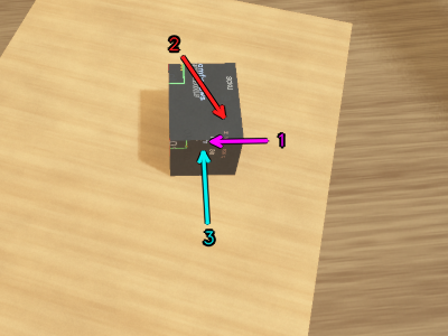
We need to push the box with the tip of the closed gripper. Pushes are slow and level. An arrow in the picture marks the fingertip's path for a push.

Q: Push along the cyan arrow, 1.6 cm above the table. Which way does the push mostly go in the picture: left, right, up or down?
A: up

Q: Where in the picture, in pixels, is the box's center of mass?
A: (202, 120)

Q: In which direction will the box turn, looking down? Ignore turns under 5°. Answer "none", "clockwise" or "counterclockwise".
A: none
